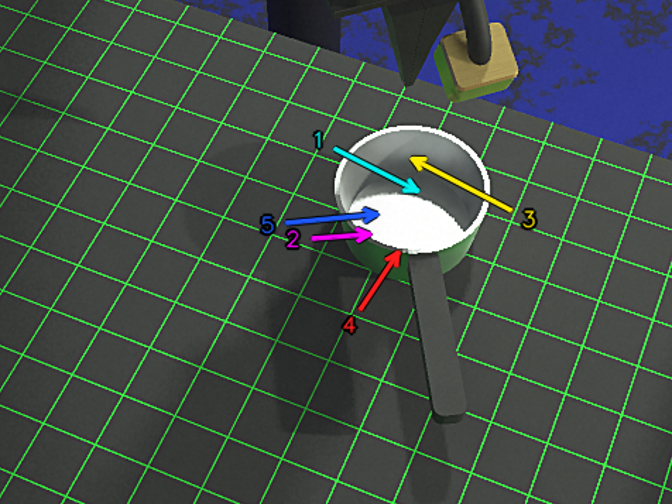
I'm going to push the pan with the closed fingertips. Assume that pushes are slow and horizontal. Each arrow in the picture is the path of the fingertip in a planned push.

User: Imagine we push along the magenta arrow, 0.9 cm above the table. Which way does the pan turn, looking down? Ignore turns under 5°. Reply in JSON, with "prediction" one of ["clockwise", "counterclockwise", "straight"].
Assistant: {"prediction": "straight"}
